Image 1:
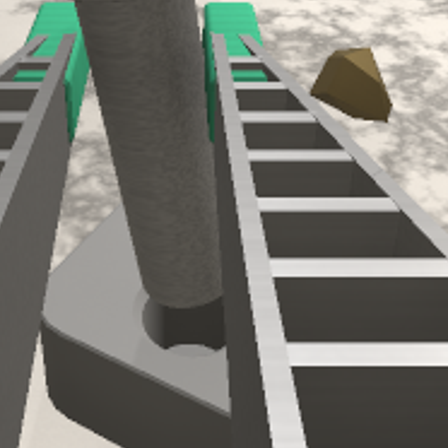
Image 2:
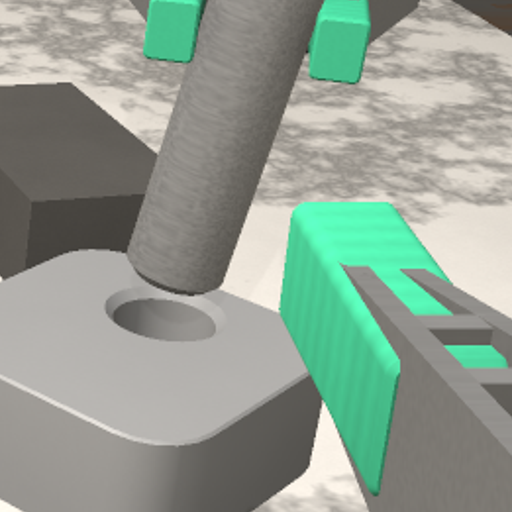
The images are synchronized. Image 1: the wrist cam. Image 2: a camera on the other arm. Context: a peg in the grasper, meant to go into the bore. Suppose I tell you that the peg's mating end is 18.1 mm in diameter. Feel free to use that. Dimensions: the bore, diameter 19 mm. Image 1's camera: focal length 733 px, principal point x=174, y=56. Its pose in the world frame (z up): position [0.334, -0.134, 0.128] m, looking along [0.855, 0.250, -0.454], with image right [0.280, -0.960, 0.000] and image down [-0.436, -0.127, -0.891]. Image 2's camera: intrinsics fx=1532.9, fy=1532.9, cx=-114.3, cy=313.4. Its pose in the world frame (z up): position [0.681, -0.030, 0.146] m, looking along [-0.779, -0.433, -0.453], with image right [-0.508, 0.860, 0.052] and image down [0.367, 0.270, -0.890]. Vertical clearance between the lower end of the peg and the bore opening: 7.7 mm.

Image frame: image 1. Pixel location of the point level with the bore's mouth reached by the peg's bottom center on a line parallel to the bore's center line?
x=190, y=308
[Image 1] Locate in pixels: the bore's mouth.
x=191, y=309
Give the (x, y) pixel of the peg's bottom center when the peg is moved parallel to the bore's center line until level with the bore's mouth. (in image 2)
x=166, y=313
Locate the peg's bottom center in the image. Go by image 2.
x=171, y=276
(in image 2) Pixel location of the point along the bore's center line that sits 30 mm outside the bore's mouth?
x=188, y=161
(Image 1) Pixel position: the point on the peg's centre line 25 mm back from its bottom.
x=169, y=170
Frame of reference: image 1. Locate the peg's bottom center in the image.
x=191, y=278
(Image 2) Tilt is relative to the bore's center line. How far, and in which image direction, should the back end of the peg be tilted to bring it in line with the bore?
9.2° to the left
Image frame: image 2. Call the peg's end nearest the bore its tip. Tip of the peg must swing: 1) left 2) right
2
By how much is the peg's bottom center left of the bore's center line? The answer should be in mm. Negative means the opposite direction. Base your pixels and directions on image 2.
0
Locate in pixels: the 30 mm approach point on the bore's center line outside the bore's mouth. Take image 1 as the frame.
x=192, y=182
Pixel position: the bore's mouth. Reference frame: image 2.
x=165, y=313
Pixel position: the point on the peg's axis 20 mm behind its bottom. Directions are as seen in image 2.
x=205, y=178
